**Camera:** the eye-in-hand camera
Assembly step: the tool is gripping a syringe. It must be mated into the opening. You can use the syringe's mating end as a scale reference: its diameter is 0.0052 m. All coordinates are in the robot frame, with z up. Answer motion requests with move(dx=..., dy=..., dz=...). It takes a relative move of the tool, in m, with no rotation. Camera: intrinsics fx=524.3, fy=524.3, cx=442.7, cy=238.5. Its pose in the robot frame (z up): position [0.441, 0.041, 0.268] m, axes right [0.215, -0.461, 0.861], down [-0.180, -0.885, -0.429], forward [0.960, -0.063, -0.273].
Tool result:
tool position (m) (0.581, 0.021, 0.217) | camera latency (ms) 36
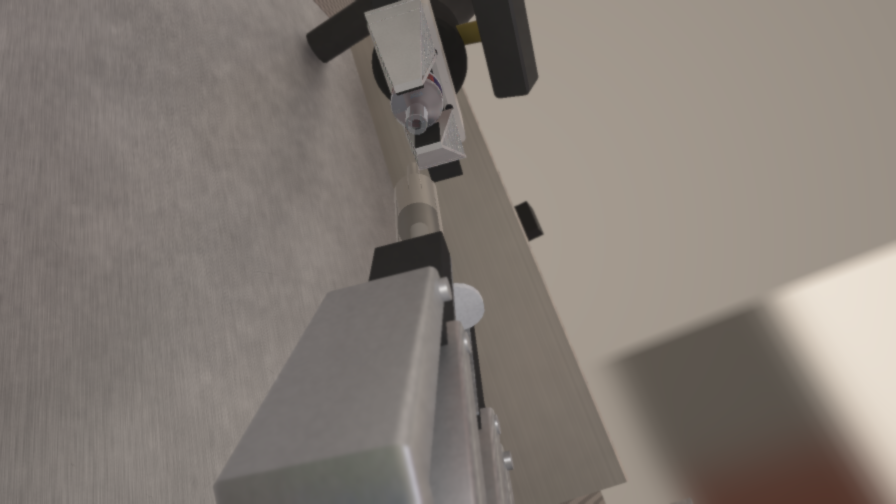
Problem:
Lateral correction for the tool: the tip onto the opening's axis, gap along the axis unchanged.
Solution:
move(dx=0.004, dy=-0.007, dz=-0.004)
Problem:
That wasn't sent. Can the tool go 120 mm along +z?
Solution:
move(dx=0.000, dy=0.000, dz=0.120)
